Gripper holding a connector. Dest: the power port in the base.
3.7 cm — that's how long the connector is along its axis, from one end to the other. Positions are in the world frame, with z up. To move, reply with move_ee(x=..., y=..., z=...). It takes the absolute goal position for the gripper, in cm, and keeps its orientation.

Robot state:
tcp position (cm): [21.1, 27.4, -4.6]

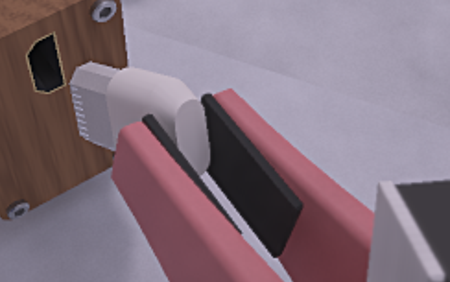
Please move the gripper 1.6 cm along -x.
move_ee(x=19.5, y=27.4, z=-4.6)
